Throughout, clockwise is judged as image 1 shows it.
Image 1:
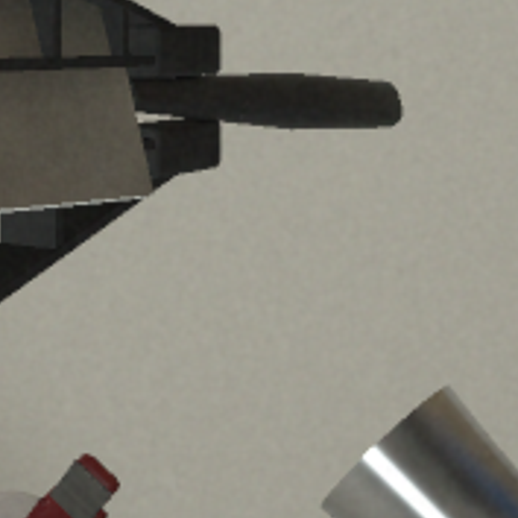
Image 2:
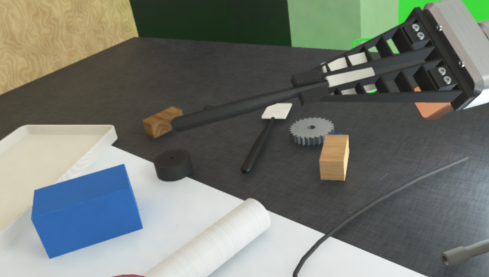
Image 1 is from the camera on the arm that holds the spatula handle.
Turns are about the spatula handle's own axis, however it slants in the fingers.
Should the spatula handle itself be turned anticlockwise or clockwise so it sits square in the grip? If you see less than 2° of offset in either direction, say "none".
Clockwise
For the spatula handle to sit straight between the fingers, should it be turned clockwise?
Yes
